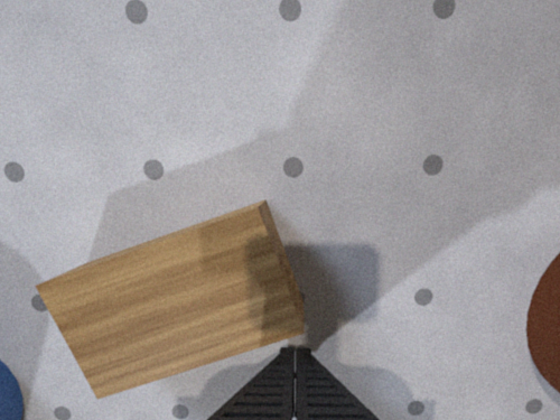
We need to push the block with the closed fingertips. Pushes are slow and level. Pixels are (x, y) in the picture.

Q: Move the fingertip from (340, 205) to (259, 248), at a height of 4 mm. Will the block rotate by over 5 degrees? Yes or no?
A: No
